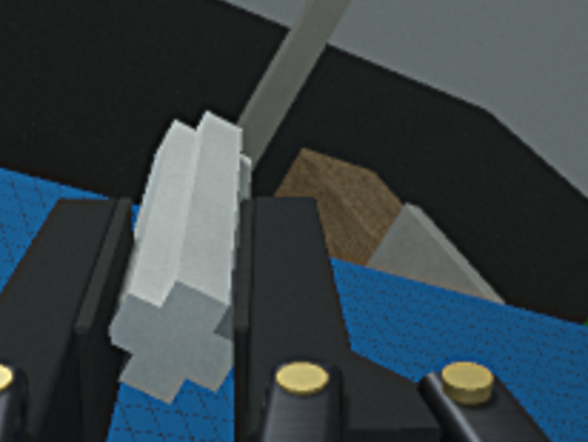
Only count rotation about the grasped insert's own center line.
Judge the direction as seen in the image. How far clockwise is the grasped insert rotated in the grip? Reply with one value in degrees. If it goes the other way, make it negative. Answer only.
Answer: 29
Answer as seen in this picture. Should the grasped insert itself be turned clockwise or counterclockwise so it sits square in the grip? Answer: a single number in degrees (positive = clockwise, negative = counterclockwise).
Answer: -29
